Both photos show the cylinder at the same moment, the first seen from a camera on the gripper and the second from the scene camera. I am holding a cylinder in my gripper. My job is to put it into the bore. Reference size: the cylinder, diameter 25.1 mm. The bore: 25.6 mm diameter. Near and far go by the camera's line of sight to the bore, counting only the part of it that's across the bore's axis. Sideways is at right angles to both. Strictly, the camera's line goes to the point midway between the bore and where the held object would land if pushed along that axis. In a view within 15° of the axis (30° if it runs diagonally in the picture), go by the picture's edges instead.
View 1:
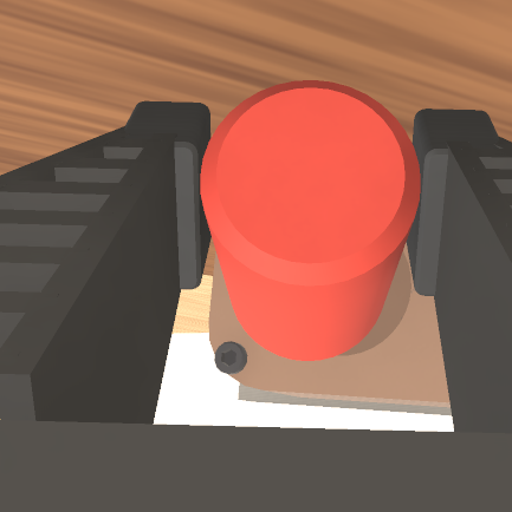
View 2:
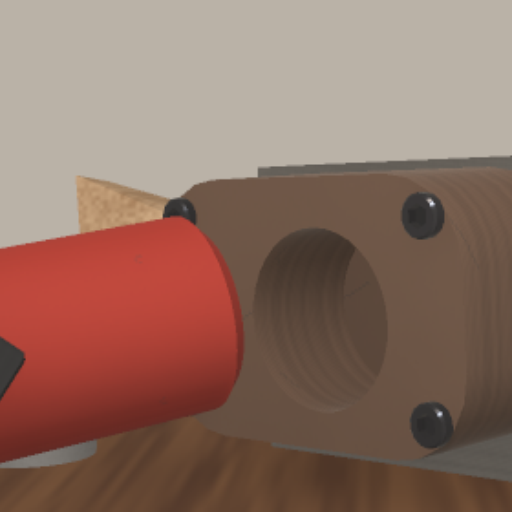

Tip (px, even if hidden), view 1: (307, 286)
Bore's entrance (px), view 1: (342, 285)
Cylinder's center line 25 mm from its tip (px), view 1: (308, 240)
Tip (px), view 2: (205, 310)
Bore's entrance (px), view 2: (317, 320)
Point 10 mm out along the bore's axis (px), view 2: (265, 328)
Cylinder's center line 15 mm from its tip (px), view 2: (96, 334)
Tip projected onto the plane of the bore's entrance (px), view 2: (316, 294)
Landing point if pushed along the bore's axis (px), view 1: (340, 304)
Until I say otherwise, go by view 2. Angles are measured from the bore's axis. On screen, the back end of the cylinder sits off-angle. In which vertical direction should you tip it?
Up
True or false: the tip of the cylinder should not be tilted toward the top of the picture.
True
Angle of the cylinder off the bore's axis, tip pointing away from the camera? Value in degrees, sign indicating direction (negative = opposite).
-18
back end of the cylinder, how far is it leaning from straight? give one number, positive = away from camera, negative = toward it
+18°
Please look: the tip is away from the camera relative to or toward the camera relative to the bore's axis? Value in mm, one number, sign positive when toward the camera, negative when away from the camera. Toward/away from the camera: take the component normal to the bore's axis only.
1
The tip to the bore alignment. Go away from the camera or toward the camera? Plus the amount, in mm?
1 mm away
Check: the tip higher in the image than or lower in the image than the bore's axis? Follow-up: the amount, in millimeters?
4 mm higher
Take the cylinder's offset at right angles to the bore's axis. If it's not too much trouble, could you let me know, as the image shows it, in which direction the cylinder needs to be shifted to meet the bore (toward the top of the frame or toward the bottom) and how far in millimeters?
Toward the bottom of the frame, 4 mm
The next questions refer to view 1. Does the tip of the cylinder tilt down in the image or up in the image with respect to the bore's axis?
Down
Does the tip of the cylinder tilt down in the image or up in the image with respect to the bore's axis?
Down
